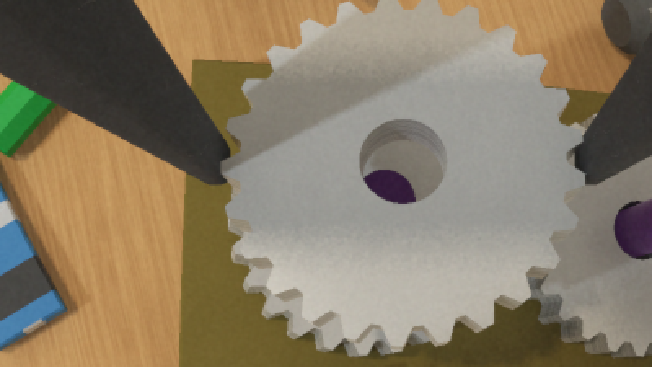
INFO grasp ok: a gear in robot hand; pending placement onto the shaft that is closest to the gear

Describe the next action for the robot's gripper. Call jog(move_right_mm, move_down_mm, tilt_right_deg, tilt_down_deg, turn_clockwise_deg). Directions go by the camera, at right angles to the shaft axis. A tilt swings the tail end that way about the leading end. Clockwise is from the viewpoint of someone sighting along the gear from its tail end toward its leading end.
jog(0.7, -0.3, 13, 0, 0)
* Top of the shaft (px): [385, 198]
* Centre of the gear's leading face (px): [403, 179]
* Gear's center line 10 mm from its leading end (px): [403, 165]
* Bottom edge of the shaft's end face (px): [385, 228]
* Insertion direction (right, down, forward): [-0.22, 0.12, 0.97]
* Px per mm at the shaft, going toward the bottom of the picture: 5.0
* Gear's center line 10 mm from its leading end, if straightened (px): [416, 165]
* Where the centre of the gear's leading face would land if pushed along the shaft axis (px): [382, 200]
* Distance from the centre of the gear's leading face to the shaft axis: 0.08 cm
